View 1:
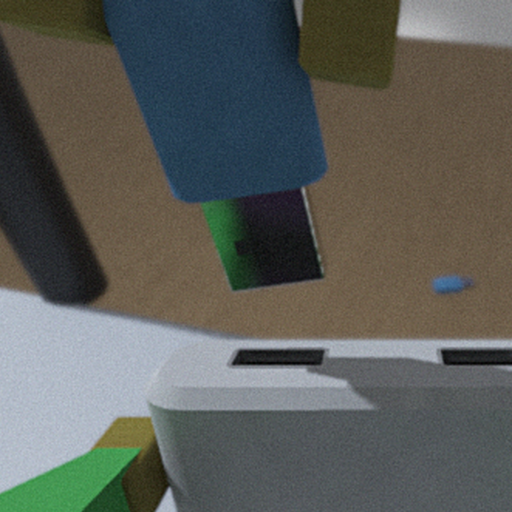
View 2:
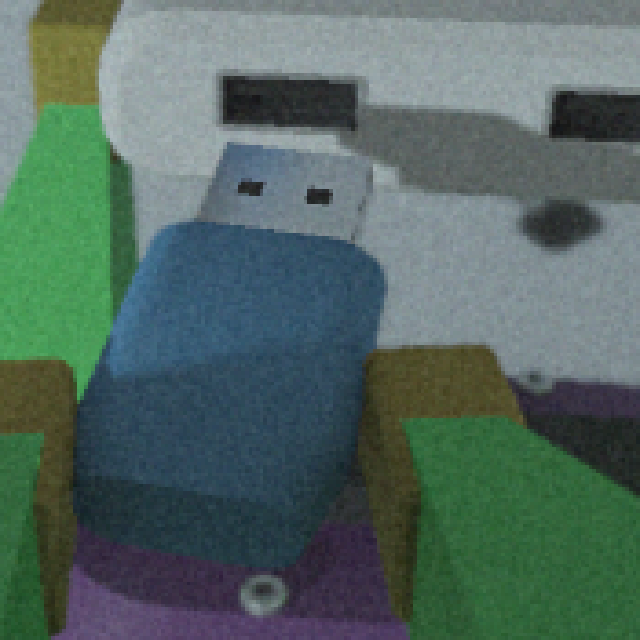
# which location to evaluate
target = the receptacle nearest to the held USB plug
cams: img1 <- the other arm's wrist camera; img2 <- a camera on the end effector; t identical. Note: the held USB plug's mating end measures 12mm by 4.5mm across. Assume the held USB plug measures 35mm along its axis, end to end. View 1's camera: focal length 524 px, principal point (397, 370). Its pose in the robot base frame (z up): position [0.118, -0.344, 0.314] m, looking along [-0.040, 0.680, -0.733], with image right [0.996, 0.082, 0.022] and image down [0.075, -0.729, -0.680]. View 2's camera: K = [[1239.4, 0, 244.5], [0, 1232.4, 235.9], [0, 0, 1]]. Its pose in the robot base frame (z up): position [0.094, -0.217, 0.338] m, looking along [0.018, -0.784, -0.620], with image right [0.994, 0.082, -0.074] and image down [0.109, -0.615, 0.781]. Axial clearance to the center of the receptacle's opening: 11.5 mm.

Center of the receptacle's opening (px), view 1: (279, 357)
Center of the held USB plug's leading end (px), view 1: (280, 279)
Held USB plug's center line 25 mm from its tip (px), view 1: (214, 55)
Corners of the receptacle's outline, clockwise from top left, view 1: (239, 349), (325, 349), (321, 365), (230, 365)
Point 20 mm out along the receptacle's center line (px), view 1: (262, 211)
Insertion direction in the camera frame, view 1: [-0.01, 0.87, 0.49]
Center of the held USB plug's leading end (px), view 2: (299, 170)
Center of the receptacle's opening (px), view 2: (290, 103)
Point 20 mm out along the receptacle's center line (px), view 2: (276, 227)
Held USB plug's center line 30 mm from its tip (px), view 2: (206, 457)
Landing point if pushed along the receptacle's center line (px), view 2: (305, 104)
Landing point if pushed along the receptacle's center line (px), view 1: (288, 357)
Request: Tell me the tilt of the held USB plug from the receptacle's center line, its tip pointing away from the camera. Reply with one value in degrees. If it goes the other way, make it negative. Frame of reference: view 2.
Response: -7
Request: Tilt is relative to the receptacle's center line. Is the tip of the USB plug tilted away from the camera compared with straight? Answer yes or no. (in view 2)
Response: no
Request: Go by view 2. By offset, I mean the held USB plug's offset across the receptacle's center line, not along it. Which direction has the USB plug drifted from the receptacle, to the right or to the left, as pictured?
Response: It has drifted to the right.
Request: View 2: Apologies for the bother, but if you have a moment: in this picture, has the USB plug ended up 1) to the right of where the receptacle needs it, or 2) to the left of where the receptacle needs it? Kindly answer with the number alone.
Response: 1
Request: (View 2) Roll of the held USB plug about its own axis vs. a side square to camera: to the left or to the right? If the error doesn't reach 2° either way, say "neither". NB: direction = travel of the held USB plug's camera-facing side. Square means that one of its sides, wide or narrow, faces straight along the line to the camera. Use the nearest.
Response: Left
